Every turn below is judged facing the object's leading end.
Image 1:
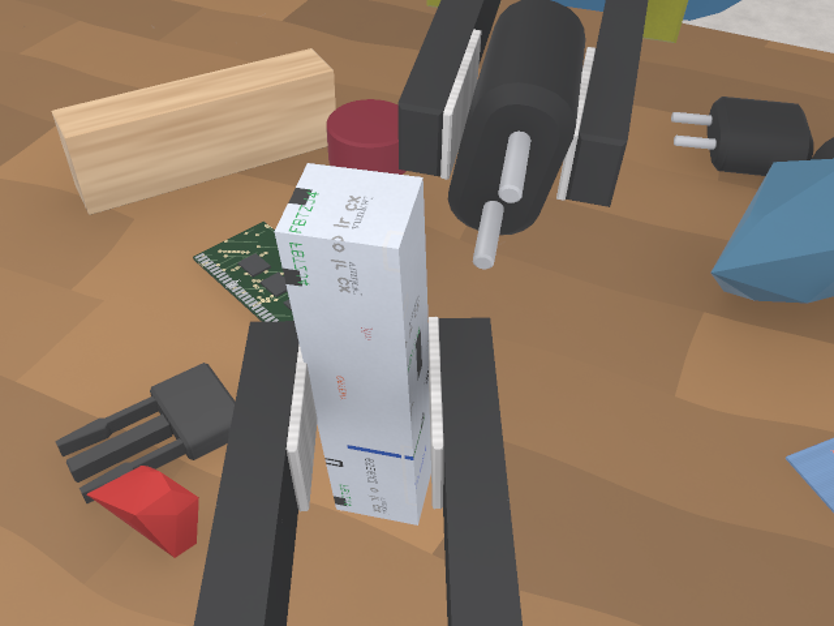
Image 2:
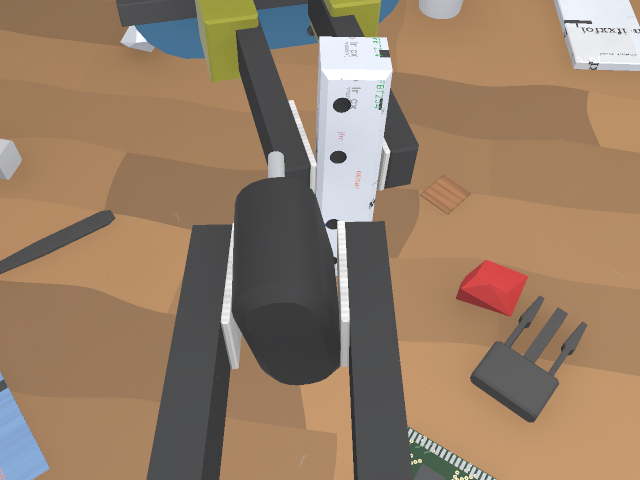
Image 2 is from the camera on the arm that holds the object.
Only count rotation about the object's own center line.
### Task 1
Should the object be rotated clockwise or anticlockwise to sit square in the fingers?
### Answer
anticlockwise
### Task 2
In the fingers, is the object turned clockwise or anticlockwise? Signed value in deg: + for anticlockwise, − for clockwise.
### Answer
-11
